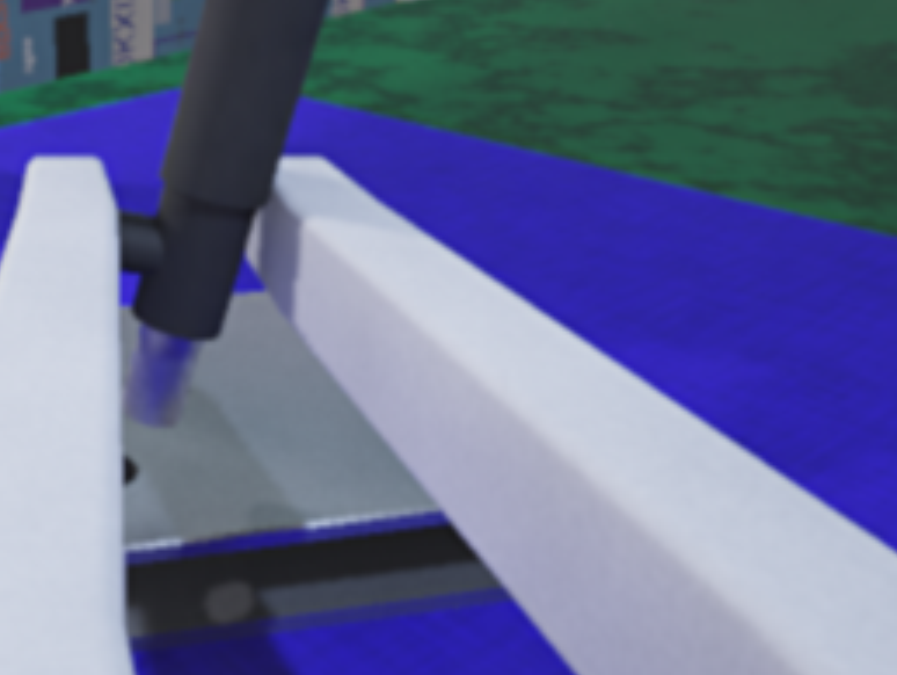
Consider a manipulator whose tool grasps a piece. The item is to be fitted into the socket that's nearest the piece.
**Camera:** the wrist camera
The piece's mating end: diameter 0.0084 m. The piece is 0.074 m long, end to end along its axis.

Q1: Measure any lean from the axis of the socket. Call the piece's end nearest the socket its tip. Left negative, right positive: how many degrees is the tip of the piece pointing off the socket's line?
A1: -15°
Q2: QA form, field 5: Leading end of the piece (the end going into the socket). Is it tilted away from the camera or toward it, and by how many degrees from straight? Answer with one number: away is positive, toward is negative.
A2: -3°
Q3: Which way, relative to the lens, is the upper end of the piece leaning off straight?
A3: Away from the lens
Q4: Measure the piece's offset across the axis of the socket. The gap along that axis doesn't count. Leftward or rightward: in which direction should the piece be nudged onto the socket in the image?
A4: Leftward
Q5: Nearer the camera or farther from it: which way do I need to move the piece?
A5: Farther from it.
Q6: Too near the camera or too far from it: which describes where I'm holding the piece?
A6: Too near the camera.
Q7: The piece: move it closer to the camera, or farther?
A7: Farther
